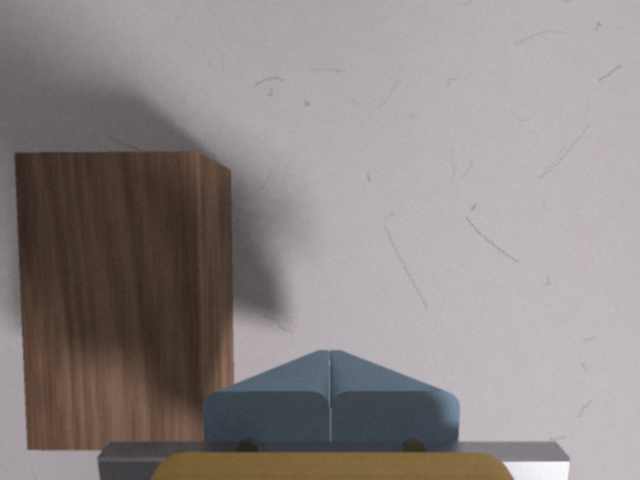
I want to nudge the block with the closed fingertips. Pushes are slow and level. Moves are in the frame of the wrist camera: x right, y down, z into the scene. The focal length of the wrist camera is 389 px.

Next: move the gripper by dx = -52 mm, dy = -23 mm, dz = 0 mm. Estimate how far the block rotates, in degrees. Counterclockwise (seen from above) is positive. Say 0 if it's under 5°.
0

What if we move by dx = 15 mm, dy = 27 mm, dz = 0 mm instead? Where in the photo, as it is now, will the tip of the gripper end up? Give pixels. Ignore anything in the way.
[372, 447]
